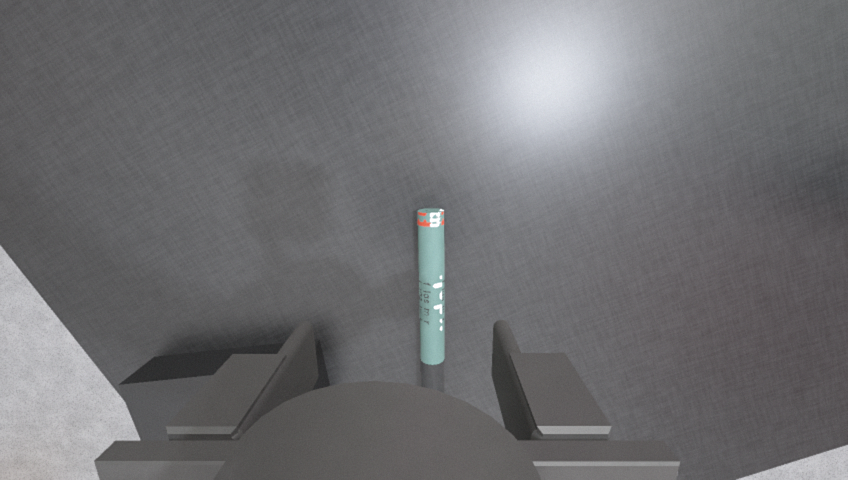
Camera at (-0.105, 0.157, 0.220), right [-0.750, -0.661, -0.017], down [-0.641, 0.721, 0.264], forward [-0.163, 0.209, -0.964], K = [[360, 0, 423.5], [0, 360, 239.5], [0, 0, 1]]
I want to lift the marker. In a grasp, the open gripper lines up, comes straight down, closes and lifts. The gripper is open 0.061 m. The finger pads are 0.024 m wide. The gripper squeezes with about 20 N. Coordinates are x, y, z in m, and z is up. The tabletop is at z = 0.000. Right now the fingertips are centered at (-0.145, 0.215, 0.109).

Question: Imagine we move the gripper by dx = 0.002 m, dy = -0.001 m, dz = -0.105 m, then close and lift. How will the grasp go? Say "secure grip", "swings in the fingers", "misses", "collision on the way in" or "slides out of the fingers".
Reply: secure grip
